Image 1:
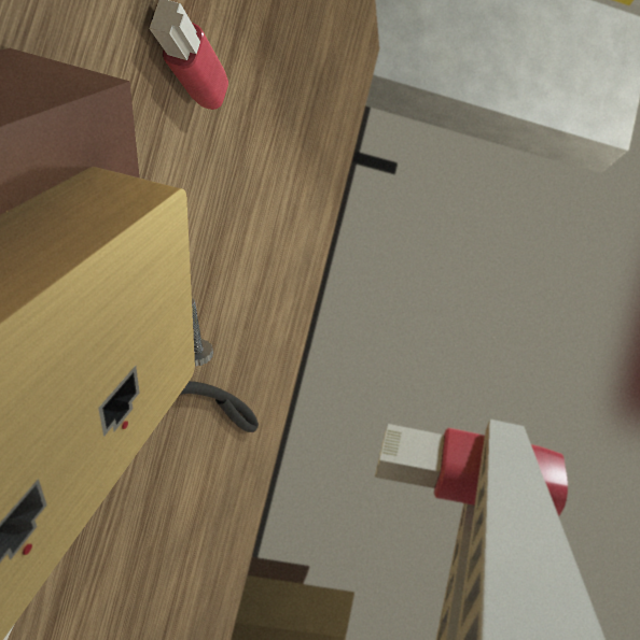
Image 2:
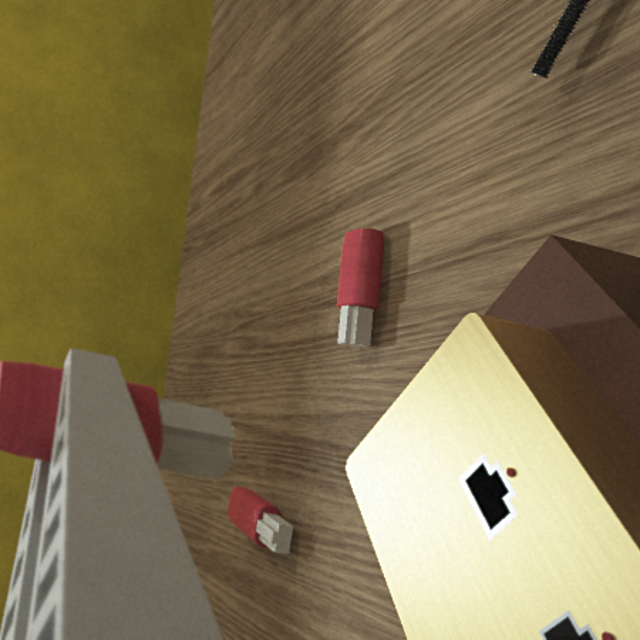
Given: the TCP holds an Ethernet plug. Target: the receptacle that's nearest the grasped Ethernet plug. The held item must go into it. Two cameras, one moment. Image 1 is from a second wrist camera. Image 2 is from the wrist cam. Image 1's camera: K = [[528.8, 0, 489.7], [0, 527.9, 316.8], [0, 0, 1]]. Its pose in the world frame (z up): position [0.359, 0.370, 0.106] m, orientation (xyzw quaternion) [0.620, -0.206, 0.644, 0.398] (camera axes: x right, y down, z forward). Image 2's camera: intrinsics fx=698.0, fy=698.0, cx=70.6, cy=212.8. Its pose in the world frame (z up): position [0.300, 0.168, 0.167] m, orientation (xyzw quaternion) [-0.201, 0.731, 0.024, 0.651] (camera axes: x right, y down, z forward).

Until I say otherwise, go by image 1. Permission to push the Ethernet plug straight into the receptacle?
Yes. It's lined up and straight, so guide it straight in.
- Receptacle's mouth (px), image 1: [120, 399]
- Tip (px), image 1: [380, 449]
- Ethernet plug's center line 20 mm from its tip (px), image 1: [459, 465]
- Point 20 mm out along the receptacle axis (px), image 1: [210, 417]
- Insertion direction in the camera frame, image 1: [-0.96, -0.23, -0.15]
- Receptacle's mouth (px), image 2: [486, 495]
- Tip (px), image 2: [222, 445]
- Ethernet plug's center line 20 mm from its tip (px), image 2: [126, 427]
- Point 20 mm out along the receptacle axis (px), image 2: [402, 480]
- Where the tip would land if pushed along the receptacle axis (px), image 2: [486, 495]
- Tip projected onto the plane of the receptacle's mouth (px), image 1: [120, 399]
